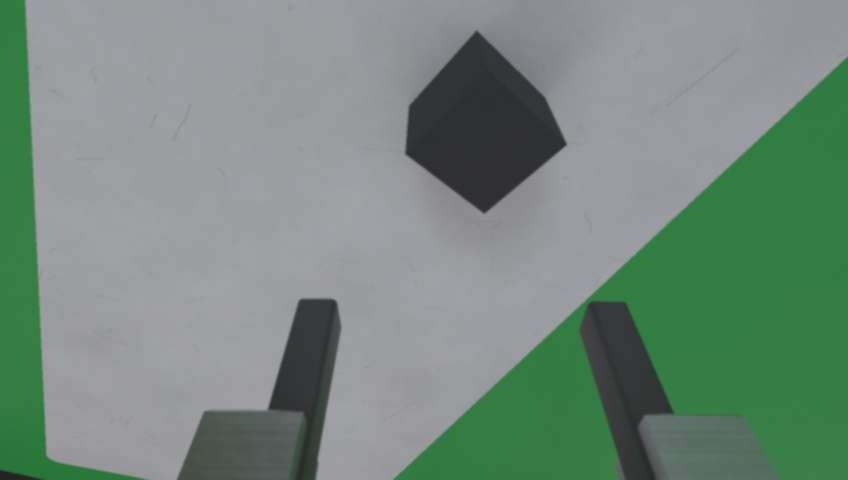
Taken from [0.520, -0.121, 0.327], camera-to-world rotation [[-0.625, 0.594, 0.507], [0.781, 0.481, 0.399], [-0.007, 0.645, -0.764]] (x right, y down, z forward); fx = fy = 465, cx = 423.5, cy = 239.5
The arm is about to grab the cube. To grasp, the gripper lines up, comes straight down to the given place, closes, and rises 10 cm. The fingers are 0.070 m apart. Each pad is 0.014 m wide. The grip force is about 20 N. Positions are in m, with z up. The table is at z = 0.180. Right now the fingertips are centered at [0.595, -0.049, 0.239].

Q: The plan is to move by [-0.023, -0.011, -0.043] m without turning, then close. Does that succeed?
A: No

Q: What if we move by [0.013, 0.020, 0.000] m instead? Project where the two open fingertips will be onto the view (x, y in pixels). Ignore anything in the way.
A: [370, 361] and [589, 363]

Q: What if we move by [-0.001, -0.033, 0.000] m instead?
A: [233, 259] and [504, 261]

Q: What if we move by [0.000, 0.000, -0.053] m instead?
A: [360, 205] and [546, 206]
